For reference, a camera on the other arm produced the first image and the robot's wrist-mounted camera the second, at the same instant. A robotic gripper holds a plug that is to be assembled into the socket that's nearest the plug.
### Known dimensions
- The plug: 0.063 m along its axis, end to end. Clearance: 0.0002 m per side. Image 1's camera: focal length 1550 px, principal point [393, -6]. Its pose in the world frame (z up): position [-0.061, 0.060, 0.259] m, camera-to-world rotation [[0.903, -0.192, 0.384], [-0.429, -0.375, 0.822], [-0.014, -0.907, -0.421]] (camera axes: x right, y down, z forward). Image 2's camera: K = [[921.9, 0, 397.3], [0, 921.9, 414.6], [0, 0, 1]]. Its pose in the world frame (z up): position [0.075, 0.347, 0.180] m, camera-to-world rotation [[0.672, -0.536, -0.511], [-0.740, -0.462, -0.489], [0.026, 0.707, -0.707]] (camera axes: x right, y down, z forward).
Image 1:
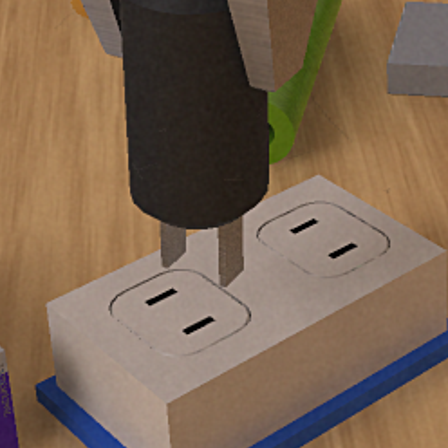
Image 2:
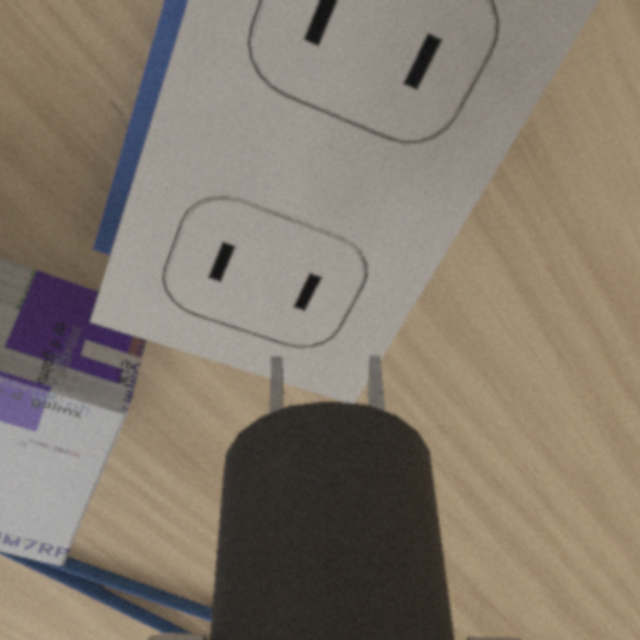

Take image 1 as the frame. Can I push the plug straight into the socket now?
Not yet. Tilt the plug's rear end 2 deg left, pivoting on its tip. Twist it 22 deg clockwise, as seen from its rear end. Shift the plug 5.0 mm left and 8.5 mm farther from the camera. Then guide it straight in.
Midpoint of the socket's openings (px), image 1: [179, 311]
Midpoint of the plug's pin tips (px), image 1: [202, 269]
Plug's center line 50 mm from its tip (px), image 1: [195, 34]
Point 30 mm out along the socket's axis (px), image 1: [168, 180]
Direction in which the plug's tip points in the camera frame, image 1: [-0.03, 0.90, 0.44]
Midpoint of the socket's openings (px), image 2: [265, 277]
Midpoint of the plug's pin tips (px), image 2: [326, 372]
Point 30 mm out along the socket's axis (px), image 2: [245, 430]
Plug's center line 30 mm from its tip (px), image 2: [330, 555]
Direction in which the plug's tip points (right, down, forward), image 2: [-0.07, -0.70, 0.71]
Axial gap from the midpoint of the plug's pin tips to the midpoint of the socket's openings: 15.0 mm
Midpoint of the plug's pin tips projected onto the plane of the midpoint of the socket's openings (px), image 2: [329, 302]
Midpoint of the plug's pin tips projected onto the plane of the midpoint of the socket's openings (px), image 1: [207, 334]
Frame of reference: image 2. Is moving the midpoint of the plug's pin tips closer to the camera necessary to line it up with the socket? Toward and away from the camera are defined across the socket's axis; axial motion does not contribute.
Yes
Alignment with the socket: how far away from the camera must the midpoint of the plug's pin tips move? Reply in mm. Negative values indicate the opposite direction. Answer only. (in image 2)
-3.2
